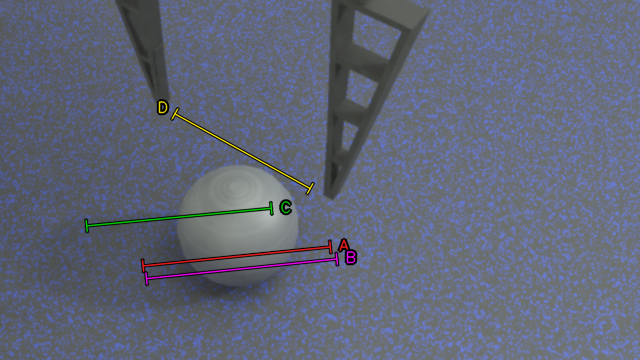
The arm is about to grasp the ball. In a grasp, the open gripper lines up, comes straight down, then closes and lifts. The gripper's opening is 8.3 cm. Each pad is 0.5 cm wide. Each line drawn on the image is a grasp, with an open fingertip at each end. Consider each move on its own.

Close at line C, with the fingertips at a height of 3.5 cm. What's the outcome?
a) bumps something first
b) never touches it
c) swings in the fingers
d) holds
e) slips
a

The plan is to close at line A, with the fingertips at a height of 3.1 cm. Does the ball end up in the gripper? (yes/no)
no
